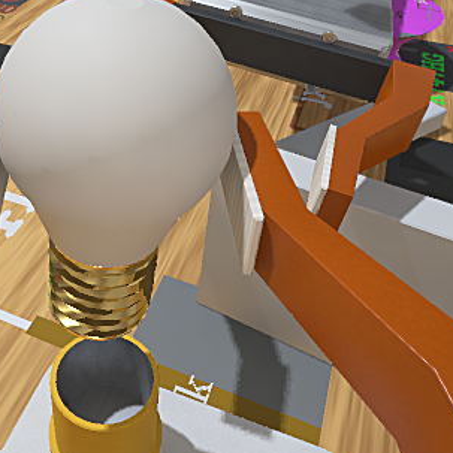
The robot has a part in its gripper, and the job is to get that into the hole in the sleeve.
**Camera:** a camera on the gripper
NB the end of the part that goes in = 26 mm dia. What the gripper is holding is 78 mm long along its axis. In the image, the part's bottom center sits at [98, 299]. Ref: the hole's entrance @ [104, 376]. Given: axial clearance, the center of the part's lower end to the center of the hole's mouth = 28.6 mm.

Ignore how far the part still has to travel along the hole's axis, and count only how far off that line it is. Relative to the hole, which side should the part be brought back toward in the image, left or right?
Right

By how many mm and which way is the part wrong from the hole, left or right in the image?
1.3 mm left

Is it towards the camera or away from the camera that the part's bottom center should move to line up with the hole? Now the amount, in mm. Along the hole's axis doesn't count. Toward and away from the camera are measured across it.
Towards, 3.0 mm
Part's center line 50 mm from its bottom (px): [112, 136]
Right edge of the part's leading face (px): [145, 300]
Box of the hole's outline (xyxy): [55, 334, 153, 424]
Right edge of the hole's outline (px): [153, 375]
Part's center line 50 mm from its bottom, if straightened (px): [95, 135]
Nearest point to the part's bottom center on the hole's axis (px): [103, 309]
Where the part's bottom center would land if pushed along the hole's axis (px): [99, 366]
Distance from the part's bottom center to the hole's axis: 3.3 mm
